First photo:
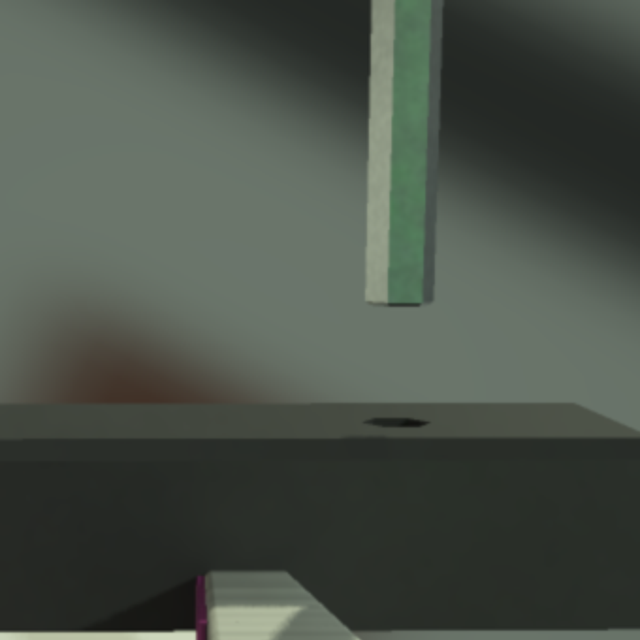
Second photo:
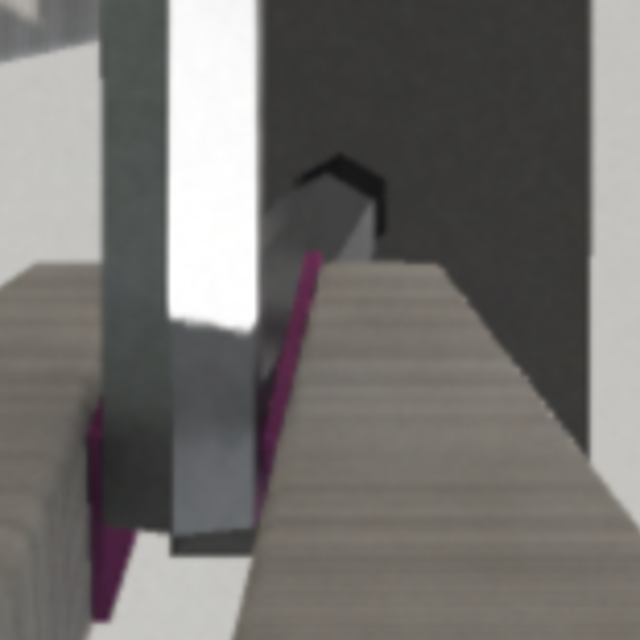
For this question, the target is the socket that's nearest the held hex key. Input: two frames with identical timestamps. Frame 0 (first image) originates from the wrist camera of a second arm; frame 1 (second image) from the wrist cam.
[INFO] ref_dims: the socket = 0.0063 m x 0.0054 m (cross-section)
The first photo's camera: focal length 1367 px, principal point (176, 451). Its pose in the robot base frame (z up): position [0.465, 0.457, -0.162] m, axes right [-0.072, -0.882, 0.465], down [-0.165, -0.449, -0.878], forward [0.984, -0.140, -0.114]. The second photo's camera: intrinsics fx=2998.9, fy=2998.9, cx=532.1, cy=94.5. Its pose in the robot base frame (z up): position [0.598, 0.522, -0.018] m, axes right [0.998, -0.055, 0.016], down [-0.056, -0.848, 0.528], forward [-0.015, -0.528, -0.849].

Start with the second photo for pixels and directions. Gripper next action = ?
It's lined up and straight, so guide it straight in.
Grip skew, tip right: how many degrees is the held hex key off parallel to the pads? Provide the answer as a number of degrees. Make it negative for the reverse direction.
1
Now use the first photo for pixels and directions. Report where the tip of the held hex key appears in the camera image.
(399, 305)
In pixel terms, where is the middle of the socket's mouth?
(396, 422)
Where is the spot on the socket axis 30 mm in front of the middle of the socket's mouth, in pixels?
(405, 73)
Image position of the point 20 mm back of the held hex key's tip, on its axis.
(405, 68)
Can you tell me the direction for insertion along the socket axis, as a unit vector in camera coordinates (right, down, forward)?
[0.00, 0.99, 0.17]
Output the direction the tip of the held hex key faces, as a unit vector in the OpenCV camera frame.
[0.00, 0.99, 0.17]
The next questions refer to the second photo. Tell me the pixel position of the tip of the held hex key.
(326, 226)
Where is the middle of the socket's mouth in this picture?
(340, 206)
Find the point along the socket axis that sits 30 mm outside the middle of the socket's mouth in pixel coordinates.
(293, 272)
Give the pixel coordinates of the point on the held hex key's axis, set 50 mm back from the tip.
(223, 375)
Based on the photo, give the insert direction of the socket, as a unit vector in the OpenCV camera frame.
[0.01, -0.07, 1.00]
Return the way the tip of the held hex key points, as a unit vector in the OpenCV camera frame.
[0.01, -0.07, 1.00]
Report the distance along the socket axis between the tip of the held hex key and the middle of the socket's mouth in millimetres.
10.4 mm
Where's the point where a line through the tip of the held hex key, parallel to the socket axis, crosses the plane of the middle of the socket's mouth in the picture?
(340, 206)
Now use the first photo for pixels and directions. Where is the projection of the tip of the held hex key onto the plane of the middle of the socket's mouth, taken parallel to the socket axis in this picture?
(396, 422)
